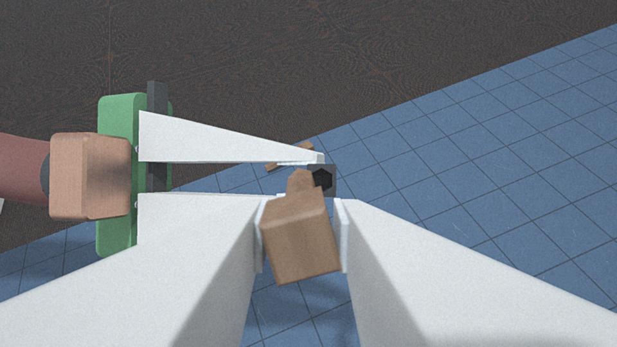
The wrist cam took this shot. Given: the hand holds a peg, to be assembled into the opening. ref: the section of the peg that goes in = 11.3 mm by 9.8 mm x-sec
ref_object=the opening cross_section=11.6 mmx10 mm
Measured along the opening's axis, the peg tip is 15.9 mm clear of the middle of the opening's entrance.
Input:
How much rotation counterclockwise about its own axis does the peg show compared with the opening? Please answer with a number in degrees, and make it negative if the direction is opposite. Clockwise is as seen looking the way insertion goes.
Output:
+16
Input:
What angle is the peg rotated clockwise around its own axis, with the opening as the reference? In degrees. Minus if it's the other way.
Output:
-16
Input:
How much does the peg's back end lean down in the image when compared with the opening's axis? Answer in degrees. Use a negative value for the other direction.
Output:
+12
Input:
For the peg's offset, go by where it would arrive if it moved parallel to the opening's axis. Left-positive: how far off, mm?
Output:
8.2 mm
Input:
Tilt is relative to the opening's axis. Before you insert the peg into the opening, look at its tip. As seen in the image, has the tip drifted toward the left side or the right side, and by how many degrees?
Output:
The left side, 3 degrees
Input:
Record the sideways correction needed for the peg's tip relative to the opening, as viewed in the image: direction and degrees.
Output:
Right, 3°
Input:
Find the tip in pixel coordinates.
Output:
[301, 180]
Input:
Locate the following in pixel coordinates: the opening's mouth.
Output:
[321, 180]
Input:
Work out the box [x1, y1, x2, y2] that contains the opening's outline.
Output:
[310, 168, 332, 192]
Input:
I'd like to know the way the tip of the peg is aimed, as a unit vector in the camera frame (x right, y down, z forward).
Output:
[-0.02, -0.19, 0.98]
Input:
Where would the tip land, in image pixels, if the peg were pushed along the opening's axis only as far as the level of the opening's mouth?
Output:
[303, 180]
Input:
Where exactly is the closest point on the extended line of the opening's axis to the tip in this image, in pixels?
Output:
[321, 180]
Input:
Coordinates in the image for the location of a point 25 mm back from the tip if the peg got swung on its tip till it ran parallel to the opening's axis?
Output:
[297, 181]
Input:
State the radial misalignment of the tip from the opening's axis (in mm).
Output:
8.2
